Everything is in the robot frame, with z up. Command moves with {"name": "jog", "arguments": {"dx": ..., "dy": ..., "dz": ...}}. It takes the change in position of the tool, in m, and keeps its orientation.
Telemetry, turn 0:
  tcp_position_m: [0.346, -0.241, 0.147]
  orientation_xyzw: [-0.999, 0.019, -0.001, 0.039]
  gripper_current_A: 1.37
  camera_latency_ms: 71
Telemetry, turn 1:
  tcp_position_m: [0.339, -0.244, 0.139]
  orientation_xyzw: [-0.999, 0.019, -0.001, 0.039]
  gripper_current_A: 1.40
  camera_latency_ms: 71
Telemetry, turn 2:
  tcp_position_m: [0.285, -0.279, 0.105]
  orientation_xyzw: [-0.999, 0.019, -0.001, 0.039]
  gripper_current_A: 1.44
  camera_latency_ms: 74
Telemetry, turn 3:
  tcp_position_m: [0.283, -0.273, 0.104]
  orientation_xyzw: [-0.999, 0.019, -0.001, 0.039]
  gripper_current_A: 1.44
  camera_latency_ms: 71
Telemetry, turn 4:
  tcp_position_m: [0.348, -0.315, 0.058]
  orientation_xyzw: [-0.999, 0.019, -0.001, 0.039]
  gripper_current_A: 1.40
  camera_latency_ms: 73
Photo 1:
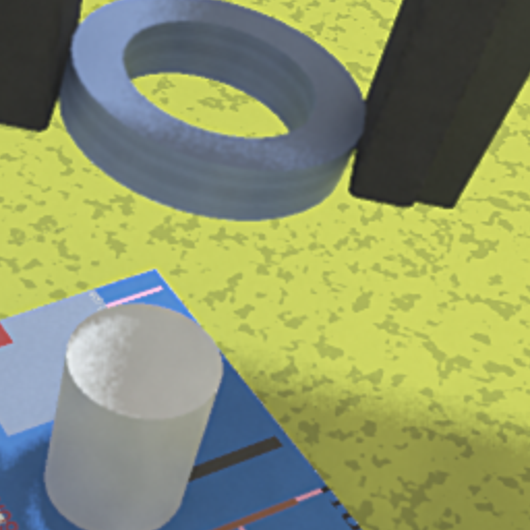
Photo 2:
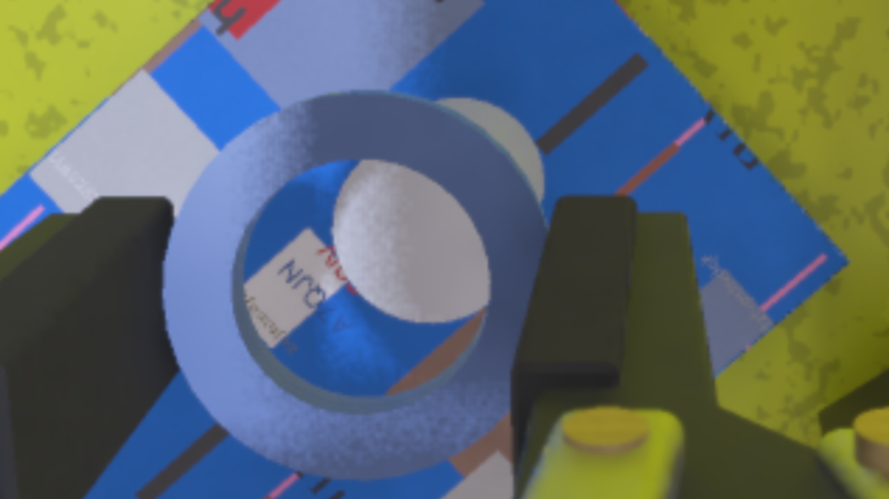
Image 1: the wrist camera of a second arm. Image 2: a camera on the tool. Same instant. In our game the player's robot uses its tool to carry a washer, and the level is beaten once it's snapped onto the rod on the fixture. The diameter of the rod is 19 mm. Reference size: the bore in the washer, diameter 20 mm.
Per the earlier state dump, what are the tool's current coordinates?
[0.348, -0.315, 0.058]

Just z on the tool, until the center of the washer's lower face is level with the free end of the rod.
{"name": "jog", "arguments": {"dx": 0.000, "dy": 0.000, "dz": -0.030}}

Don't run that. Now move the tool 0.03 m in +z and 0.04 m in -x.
{"name": "jog", "arguments": {"dx": -0.040, "dy": 0.000, "dz": 0.030}}

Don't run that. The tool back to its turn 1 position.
{"name": "jog", "arguments": {"dx": -0.009, "dy": 0.071, "dz": 0.081}}
